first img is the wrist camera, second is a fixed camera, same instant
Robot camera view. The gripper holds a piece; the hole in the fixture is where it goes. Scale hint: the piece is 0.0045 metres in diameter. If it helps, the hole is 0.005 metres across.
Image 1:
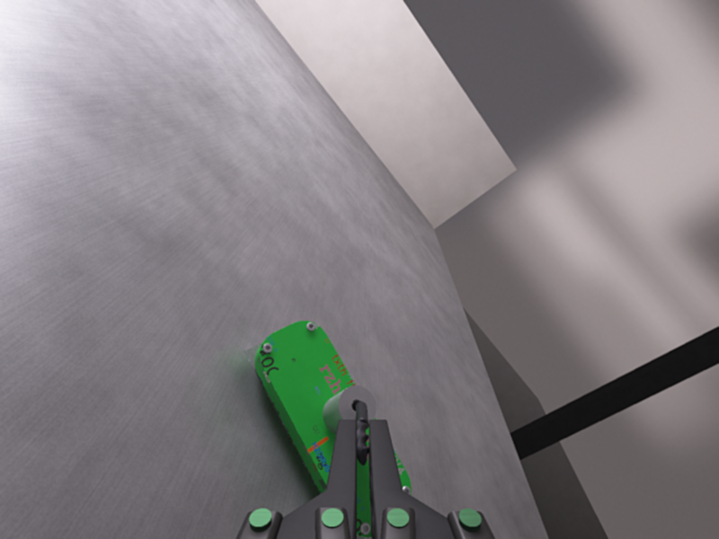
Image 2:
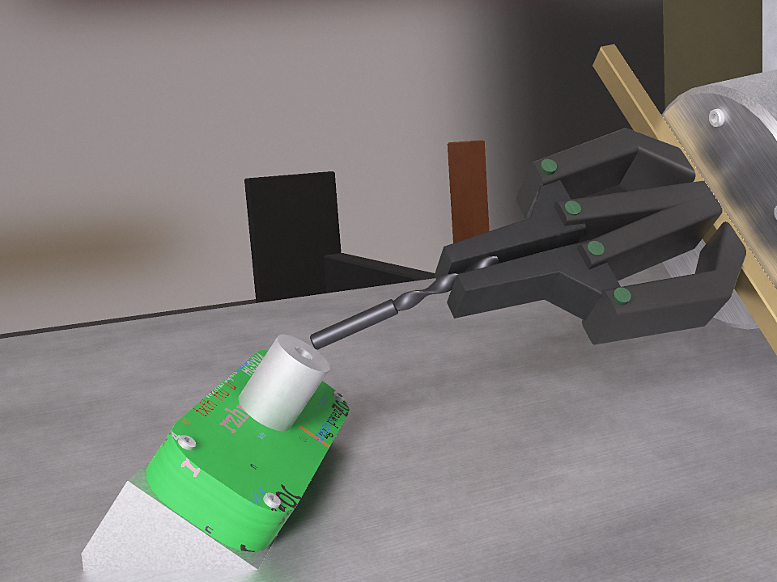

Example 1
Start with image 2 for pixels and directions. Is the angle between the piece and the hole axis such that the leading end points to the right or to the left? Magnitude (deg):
32 degrees left
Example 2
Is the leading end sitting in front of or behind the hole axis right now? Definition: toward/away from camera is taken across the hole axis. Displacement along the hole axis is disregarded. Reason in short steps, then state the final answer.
Image 2: leading end at [312, 342], hole at [303, 352]
Image 1: leading end at [361, 407], hole at [357, 406]
Let g be the gap along the axis, d the offset away from image 2's camera, and s the offset to the right in image 2
s ≈ 0.5 mm
In image 2 it looks 3.5 mm out along the axis: 0.95 g + 0.32 d = 3.5
In image 1 it looks 1.0 mm across the axis (down is positive): 0.99 d + 0.16 s = 1.0
Solving: g = 3.4 mm, d = 0.9 mm
So: behind
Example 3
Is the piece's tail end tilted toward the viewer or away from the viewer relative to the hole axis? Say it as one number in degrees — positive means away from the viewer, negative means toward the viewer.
9
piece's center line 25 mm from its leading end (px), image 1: [362, 425]
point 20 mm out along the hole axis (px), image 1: [378, 395]
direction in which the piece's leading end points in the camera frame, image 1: [0.00, 0.09, 1.00]
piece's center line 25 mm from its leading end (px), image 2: [397, 305]
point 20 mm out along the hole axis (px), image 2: [343, 292]
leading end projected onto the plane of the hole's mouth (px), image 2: [306, 353]
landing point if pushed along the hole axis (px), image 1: [358, 408]
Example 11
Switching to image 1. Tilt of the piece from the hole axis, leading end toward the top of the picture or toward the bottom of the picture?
up
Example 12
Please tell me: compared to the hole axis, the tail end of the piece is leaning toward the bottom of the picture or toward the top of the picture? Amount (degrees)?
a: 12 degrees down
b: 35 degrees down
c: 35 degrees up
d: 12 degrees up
a
